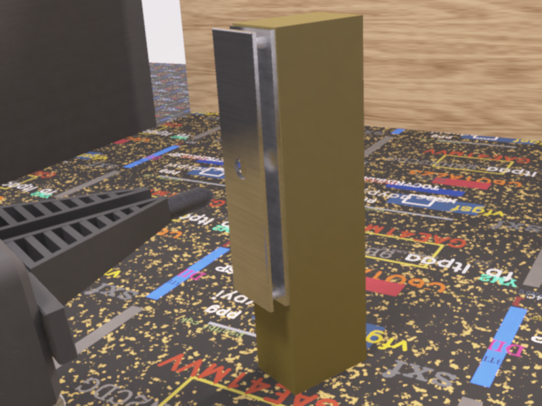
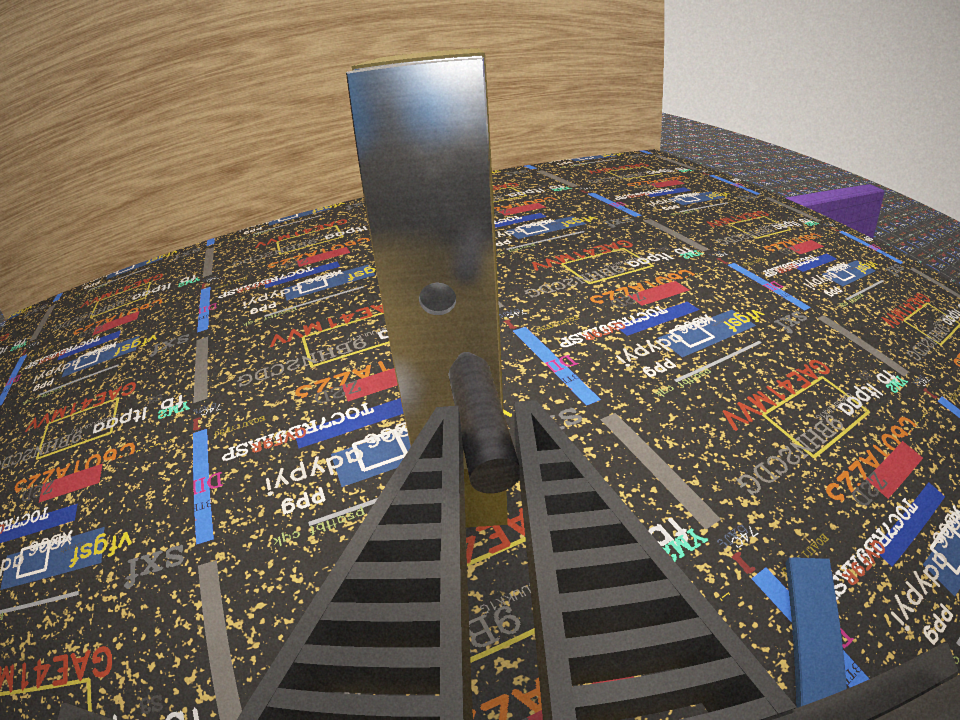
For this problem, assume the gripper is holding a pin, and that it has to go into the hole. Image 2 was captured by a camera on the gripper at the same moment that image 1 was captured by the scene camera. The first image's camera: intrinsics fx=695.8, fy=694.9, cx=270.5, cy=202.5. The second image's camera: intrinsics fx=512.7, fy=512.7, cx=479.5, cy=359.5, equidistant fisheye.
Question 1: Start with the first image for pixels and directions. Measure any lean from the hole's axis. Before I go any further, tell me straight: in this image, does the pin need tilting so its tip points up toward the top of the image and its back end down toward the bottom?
No
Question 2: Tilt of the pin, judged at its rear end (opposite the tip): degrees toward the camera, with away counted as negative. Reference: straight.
7°
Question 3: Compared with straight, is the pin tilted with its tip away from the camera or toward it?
It's tilted with its tip away from the camera.
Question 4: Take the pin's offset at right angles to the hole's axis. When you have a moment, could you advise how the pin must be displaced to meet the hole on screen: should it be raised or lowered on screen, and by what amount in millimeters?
Raised, 7.5 mm
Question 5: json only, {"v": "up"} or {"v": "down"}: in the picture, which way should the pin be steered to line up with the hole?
{"v": "up"}
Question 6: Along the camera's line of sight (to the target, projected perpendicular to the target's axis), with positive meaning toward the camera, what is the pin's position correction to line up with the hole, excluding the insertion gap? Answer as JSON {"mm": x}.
{"mm": -4.5}
